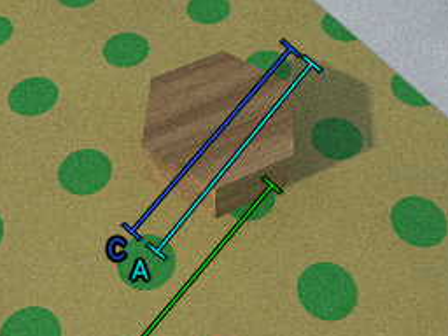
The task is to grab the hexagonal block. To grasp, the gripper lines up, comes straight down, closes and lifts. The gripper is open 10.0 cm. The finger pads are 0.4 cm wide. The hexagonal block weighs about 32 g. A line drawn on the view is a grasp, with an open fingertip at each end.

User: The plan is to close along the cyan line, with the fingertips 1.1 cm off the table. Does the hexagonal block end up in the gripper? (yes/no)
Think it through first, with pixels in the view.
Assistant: Open fingertips: (156, 251) and (311, 63)
Way in: clear.
The fingers overlap it by 1.2 cm from their tips.
Width at the pads: 5.1 cm
Once gripped, the pads press on it head-on.
Weight: about 32 g
Center of mass: (219, 132), 1.0 cm horizontally from the middle of where it's gripped
The pads can hold that.
Answer: yes
